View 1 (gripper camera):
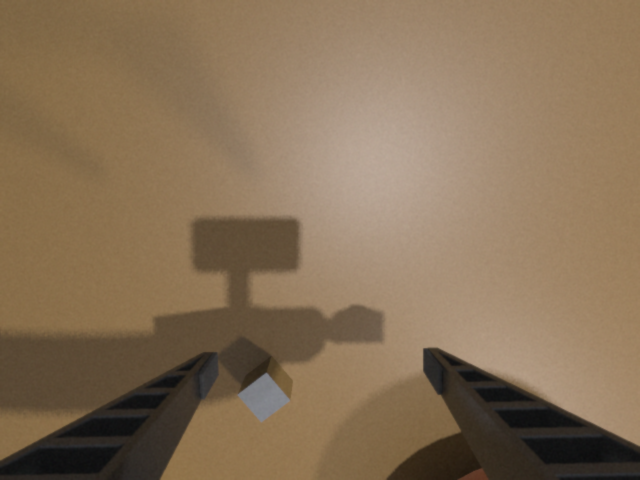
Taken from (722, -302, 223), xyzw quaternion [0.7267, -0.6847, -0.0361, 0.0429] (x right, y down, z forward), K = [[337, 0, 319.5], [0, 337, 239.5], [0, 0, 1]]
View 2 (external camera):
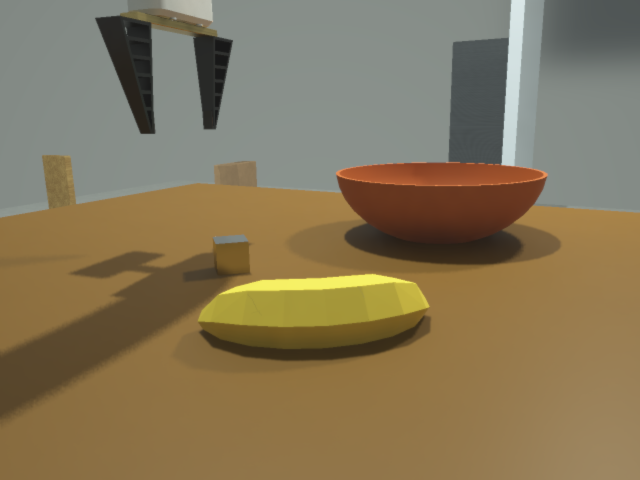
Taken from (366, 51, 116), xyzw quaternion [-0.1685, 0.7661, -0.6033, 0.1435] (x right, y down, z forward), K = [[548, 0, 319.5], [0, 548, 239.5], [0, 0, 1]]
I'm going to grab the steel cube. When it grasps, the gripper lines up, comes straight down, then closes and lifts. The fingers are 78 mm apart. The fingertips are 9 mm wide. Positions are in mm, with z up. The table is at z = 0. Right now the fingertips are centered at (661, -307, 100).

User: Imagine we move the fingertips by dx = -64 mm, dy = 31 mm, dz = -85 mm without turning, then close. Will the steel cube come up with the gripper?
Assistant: Yes
